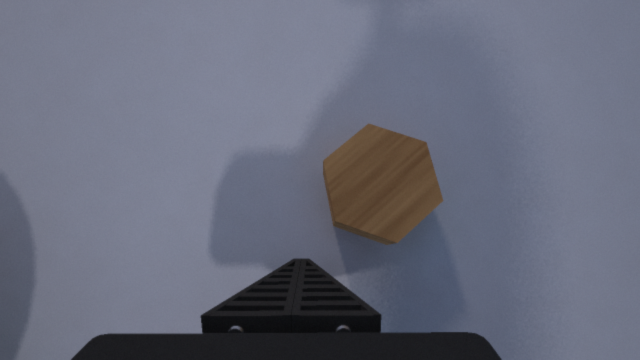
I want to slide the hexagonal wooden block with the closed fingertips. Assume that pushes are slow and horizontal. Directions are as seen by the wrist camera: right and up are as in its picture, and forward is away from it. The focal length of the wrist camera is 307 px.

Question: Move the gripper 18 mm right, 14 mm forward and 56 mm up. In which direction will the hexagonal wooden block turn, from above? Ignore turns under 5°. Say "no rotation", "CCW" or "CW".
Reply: CW

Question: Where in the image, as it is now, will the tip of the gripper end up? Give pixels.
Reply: (334, 167)

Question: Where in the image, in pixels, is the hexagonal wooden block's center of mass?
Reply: (377, 185)

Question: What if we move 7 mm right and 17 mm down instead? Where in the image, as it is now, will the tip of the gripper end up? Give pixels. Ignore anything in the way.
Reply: (315, 306)

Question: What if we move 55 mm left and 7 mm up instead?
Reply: (196, 260)

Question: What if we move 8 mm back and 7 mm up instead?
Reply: (300, 264)
